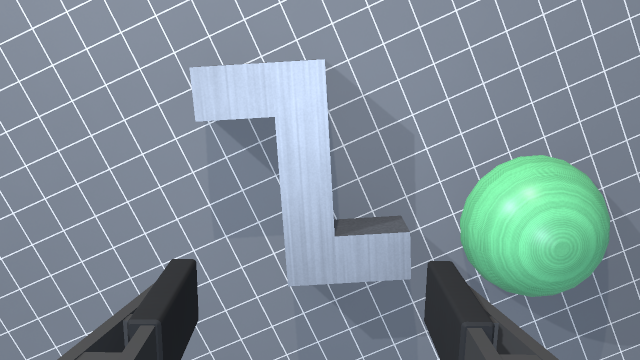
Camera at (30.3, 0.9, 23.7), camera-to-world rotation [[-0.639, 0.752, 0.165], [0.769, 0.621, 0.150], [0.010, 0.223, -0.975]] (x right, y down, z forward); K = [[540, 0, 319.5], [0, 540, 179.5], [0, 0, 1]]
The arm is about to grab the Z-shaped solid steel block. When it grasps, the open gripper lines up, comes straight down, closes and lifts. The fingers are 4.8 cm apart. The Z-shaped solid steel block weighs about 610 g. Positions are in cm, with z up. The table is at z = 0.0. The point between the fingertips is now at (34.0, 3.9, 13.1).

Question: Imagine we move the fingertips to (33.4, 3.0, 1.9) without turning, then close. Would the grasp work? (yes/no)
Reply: yes

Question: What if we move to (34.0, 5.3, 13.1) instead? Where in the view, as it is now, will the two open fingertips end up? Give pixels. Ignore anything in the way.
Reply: (248, 326) and (470, 328)

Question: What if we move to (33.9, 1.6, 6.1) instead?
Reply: (188, 155) and (334, 156)
